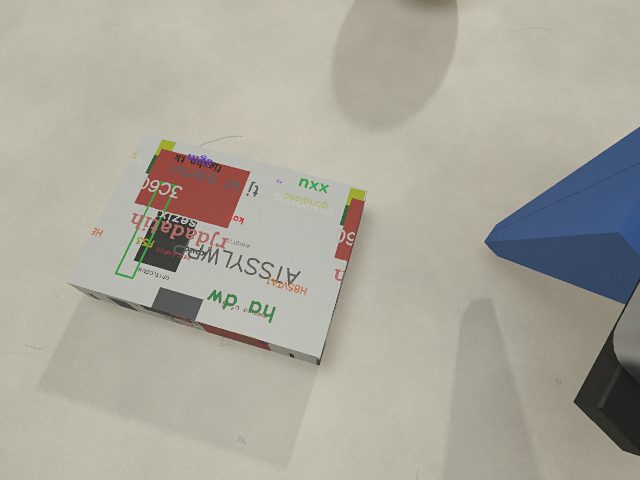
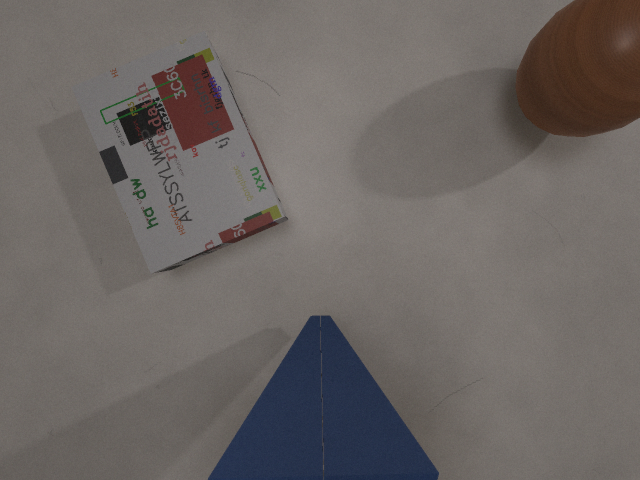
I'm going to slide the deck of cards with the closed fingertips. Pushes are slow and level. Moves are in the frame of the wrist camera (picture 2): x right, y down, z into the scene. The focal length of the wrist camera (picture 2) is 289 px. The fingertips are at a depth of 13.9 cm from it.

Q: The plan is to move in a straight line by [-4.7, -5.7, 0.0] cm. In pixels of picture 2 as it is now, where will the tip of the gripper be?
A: [222, 201]

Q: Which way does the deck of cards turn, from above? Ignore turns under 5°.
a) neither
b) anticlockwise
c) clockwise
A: a

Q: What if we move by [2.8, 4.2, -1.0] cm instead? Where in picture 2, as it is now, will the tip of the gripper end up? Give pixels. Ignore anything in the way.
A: [382, 422]

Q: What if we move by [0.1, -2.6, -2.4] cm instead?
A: [323, 273]

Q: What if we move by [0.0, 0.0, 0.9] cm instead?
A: [320, 316]

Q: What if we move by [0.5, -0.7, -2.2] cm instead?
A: [331, 317]
